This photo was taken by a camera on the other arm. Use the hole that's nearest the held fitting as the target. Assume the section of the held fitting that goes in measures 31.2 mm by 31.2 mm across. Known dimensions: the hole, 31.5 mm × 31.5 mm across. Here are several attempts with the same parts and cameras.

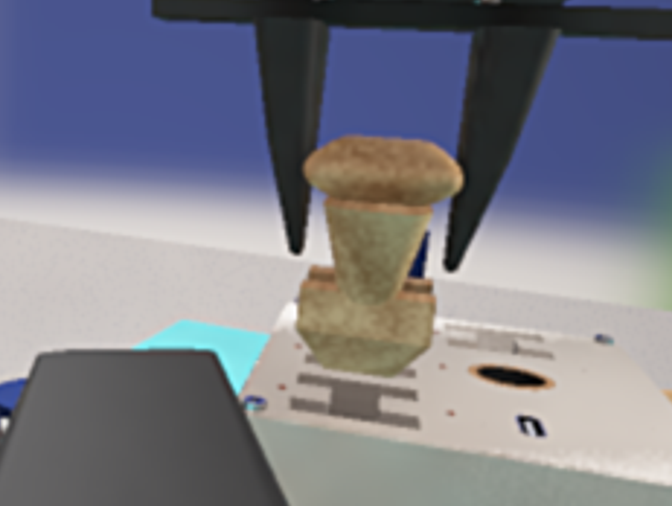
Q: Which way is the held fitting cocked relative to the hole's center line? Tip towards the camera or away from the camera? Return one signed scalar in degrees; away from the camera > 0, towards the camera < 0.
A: 0

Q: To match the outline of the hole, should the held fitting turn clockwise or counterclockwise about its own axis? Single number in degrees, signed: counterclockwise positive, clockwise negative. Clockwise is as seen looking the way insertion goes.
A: 0

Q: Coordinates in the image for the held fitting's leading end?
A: (358, 364)

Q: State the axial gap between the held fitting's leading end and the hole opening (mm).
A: 9 mm

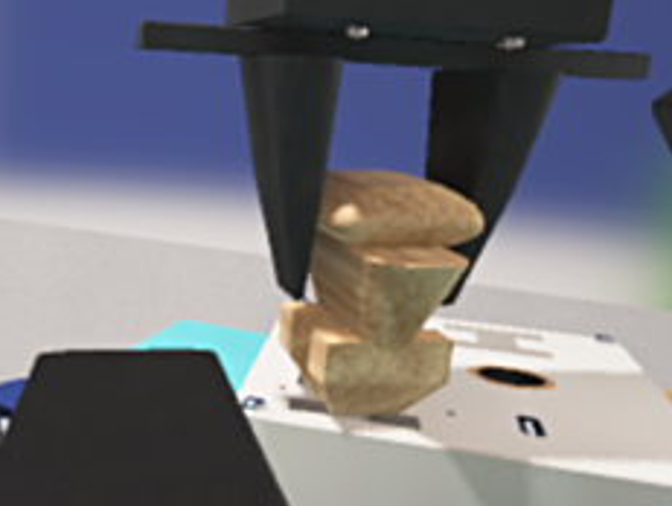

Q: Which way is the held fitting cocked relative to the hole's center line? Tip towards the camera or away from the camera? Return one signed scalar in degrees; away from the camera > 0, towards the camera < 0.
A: 3

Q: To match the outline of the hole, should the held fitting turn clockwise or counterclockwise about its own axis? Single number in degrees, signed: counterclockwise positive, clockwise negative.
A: -27

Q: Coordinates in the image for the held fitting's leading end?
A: (353, 401)

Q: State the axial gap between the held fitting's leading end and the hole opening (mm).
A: 1 mm

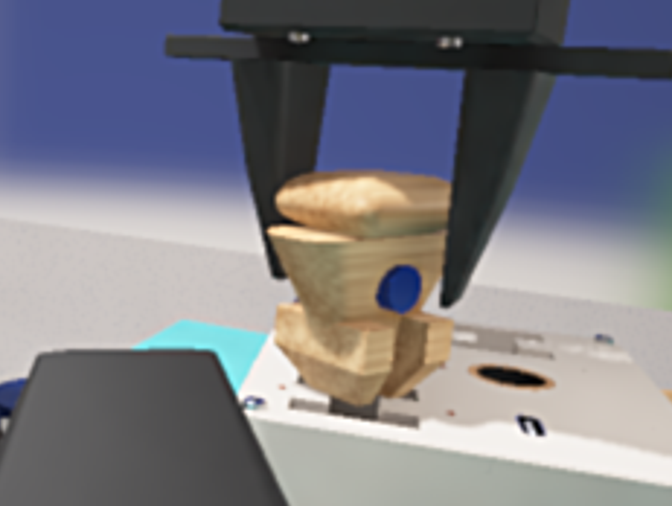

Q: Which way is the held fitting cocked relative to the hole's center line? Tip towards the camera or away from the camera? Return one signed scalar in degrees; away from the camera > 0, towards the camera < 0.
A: -1

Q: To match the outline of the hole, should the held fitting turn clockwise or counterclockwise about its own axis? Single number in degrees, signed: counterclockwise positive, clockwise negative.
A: 41

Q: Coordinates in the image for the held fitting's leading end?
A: (356, 392)

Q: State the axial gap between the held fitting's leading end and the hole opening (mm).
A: 0 mm

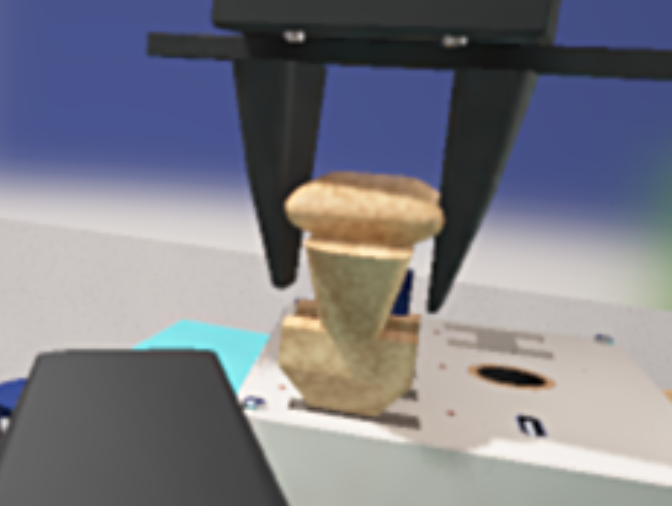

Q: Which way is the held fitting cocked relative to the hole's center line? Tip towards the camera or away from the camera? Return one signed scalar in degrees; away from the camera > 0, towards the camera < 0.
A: 0

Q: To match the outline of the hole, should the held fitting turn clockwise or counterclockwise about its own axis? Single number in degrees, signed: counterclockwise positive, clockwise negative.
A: 2

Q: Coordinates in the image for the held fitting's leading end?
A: (344, 400)

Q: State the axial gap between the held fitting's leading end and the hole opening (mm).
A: 0 mm

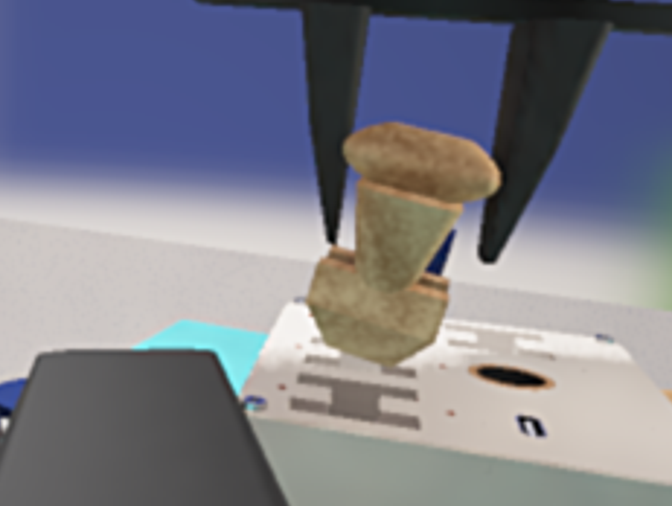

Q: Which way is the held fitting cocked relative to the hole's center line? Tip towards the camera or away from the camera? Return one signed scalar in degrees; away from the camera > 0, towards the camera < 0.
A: 0

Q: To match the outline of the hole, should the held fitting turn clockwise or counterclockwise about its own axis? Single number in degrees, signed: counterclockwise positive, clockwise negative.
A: 3

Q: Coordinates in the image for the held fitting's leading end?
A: (361, 349)

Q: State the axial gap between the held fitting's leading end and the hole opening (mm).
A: 13 mm

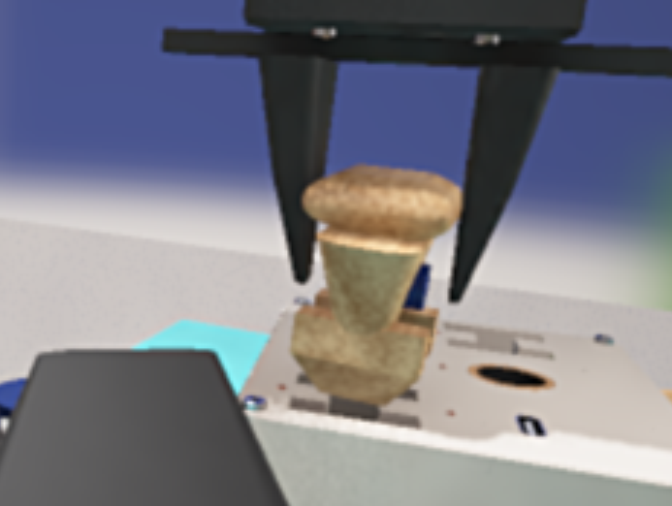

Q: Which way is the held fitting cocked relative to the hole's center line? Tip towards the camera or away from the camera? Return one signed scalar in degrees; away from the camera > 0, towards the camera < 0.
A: 1

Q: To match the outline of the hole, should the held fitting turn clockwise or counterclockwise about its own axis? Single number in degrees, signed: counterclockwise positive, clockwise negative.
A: 8

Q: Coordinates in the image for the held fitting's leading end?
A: (357, 389)

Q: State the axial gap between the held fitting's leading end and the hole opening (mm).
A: 1 mm

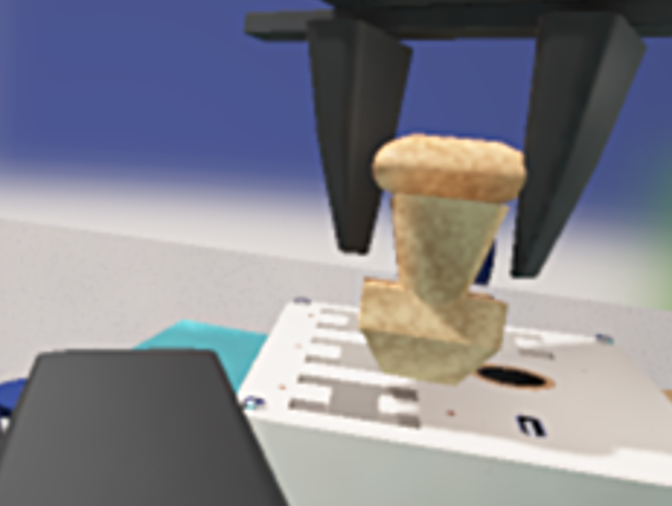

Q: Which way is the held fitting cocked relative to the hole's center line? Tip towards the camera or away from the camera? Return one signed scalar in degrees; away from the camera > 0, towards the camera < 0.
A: -8

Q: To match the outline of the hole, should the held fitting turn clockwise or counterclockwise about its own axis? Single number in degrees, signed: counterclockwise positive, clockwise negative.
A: -1

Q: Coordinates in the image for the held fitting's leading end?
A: (416, 375)

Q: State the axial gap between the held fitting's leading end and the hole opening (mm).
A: 10 mm

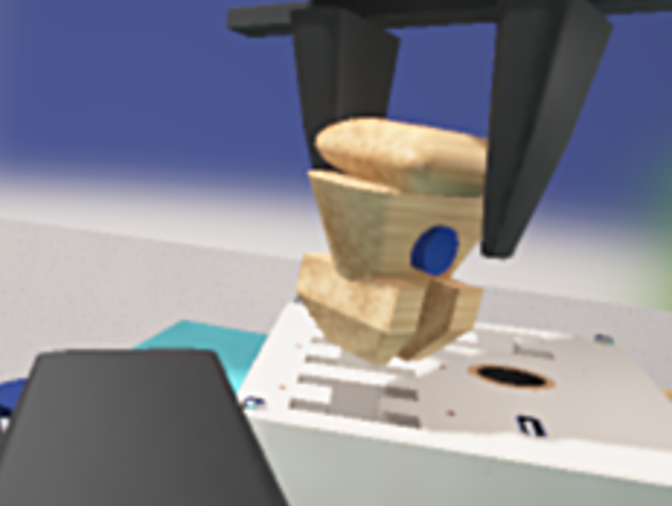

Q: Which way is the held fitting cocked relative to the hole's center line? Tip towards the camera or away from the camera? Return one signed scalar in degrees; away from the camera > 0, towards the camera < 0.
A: 0

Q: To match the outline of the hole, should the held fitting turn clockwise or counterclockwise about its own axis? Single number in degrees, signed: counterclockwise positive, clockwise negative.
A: 41

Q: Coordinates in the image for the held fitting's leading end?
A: (372, 351)

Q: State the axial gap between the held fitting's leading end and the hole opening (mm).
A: 13 mm
